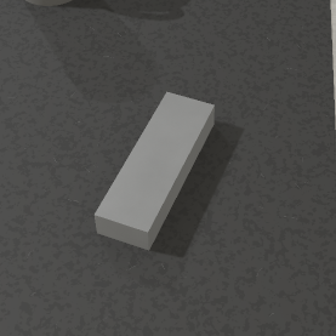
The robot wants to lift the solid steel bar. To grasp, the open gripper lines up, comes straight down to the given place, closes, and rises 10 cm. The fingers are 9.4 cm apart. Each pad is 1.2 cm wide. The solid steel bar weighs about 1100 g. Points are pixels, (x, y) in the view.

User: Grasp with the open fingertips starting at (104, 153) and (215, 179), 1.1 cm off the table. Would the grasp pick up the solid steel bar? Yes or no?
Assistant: Yes
